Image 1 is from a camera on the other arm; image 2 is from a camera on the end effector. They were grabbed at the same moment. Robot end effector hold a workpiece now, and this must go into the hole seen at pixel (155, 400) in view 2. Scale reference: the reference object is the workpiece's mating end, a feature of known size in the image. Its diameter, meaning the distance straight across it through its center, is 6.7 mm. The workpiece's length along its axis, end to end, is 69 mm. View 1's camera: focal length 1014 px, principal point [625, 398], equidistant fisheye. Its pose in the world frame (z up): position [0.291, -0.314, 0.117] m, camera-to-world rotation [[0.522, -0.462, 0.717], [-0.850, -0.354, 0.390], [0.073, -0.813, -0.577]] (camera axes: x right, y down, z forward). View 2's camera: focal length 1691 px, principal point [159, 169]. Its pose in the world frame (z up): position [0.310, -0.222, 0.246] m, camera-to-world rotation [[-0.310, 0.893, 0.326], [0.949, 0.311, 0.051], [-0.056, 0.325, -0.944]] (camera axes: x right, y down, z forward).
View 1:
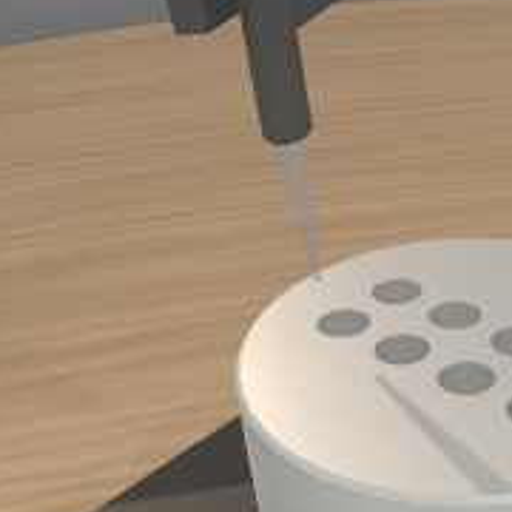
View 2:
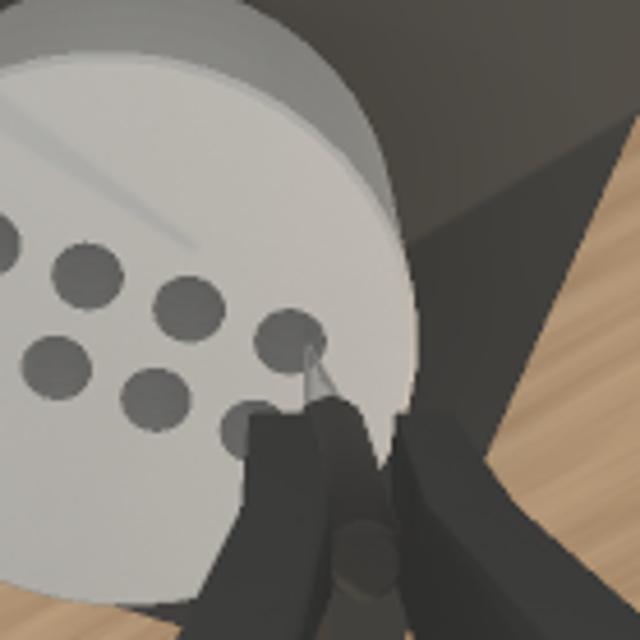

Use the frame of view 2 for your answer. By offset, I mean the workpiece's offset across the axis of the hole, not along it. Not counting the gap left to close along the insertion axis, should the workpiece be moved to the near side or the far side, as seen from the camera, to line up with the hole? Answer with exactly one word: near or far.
far
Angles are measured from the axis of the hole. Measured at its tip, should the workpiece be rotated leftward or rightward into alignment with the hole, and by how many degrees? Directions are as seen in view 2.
Rightward, 3°
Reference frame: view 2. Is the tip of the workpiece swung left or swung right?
It's swung left.
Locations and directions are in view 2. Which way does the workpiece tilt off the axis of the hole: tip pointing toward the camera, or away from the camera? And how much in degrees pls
away, 6°
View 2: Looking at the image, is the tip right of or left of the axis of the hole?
right
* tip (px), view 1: [317, 280]
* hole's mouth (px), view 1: [455, 315]
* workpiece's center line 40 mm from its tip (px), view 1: [280, 89]
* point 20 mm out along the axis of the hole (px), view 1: [453, 226]
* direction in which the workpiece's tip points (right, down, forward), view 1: [0.01, 0.76, 0.65]
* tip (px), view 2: [308, 347]
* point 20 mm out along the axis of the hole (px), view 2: [147, 463]
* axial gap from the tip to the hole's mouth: 11.9 mm
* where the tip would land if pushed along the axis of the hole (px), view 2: [305, 314]
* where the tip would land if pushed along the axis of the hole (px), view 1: [323, 332]
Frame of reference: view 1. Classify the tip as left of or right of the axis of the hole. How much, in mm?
left, 27.0 mm
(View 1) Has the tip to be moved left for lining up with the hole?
no
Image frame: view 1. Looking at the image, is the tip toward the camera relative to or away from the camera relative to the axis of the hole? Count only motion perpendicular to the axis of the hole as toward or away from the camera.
toward
